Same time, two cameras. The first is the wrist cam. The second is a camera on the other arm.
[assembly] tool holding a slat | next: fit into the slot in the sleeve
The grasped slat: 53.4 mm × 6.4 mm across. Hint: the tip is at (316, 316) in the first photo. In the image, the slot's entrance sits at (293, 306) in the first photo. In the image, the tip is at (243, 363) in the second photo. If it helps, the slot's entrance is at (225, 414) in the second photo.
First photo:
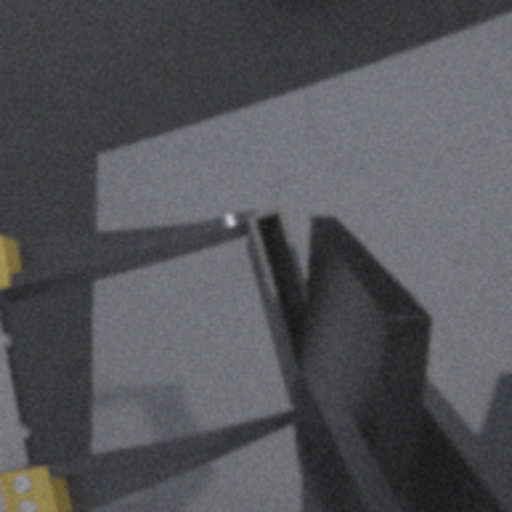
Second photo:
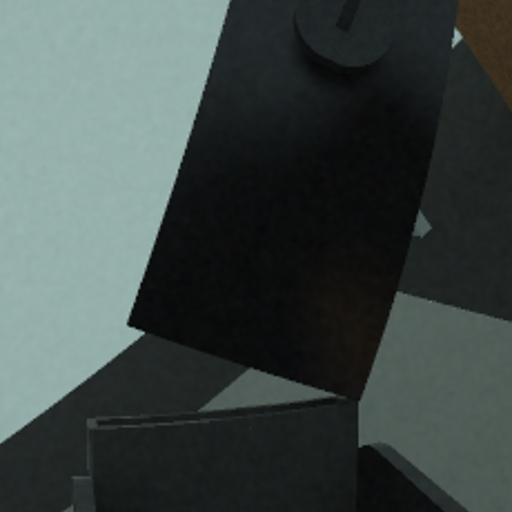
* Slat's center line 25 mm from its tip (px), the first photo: (328, 344)
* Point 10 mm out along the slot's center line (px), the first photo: (295, 302)
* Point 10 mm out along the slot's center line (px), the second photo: (224, 367)
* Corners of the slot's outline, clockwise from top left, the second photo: (95, 419), (336, 396), (349, 401), (97, 426)
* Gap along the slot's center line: 9.9 mm
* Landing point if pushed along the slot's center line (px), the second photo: (243, 407)
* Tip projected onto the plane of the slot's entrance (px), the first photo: (313, 319)

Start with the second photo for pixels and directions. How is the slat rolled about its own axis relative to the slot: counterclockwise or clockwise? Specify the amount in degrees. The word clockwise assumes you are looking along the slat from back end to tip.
18° clockwise

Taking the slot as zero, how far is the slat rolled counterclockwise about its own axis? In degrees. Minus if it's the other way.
-18

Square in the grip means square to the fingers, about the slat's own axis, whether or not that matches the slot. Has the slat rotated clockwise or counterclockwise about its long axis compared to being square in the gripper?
Clockwise

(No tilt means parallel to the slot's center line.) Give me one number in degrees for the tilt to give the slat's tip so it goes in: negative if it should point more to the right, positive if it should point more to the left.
-21°

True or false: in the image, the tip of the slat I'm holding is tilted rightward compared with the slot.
False

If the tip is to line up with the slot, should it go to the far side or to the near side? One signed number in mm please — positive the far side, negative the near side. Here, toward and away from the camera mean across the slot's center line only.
-5.4

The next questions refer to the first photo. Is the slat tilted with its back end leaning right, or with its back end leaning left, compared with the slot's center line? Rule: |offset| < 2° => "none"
none
